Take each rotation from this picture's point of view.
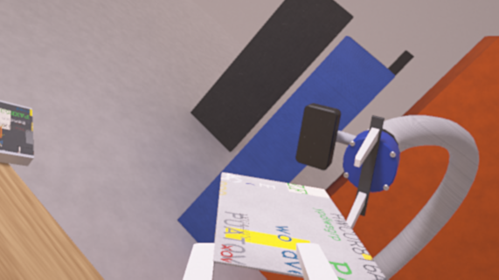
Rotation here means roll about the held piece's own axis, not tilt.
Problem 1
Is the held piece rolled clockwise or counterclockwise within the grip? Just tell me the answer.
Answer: Clockwise
